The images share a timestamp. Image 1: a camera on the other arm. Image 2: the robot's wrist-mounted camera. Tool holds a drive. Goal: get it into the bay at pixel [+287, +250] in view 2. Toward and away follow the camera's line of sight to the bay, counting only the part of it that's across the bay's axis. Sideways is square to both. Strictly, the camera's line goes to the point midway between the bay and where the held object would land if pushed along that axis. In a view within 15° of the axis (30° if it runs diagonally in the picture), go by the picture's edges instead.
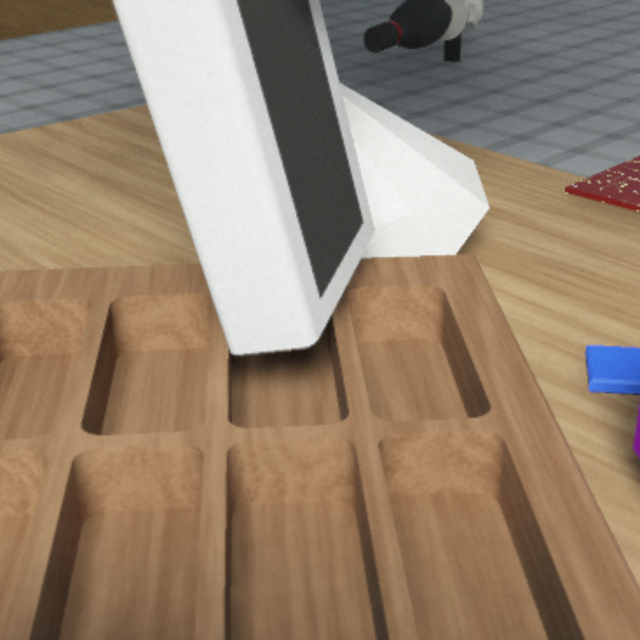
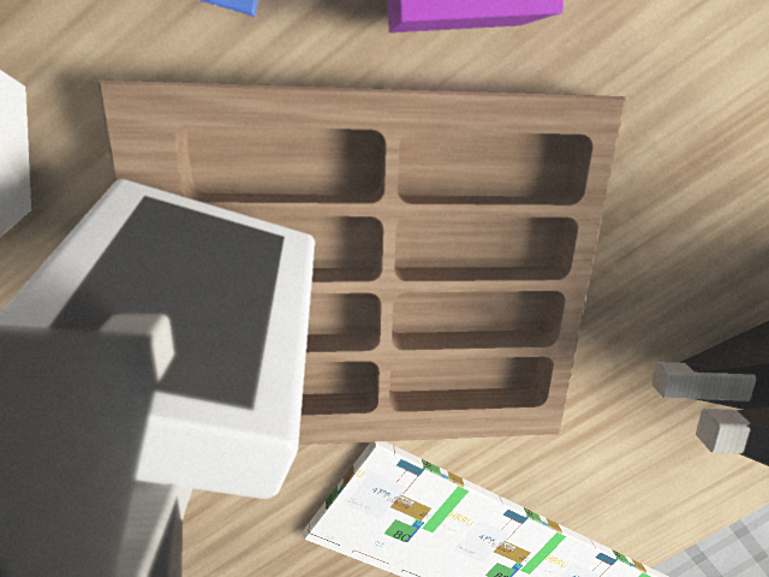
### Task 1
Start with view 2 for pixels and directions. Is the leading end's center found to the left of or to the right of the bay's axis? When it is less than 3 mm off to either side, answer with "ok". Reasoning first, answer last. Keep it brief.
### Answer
Leading end at [215, 233], bay at [287, 250]
Gap along the axis ≈ 3.5 mm
Pushed straight in, it lands at [218, 230]
Its miss has a component of 71.2 px to the left
Scale that way ≈ 3.91 px/mm
Offset = 71.2 / 3.91 = 18.2 mm
=> left
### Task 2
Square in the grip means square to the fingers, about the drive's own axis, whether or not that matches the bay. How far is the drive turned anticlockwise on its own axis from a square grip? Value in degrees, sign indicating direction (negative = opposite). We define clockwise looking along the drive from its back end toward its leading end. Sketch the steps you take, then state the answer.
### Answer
Across its leading end, its midline runs from [115, 205] to [305, 259]
Square in the fingers, that would run from [118, 233] to [309, 234]
So it's rolled about 19° clockwise
=> -19
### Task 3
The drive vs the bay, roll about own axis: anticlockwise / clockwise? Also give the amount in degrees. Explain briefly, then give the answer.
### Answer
Across its leading end, its midline runs from [115, 205] to [305, 259]
Matched to the bay, that would run from [118, 232] to [309, 234]
So it's rolled about 19° clockwise
=> 19° clockwise
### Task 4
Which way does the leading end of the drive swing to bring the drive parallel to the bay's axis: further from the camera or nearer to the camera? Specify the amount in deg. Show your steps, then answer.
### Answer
Leading end at [215, 233]
30 mm back along its center line: [185, 305]
If it were straight, that would be at [183, 275]
The difference has a component of 28.8 px further from the camera
At about 4.45 px/mm, that's 28.8 / 4.45 = 6.5 mm
Its back end leans asin(6.5 / 30) = 13° that way, so its leading end points nearer to the camera
=> 13° further
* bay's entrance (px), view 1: [283, 350]
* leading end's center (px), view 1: [309, 289]
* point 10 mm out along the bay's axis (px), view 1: [281, 296]
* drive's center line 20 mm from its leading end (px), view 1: [279, 185]
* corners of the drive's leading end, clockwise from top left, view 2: [118, 178], [313, 237], [297, 280], [112, 230]
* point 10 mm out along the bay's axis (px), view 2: [284, 262]
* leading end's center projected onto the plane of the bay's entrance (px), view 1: [309, 306]
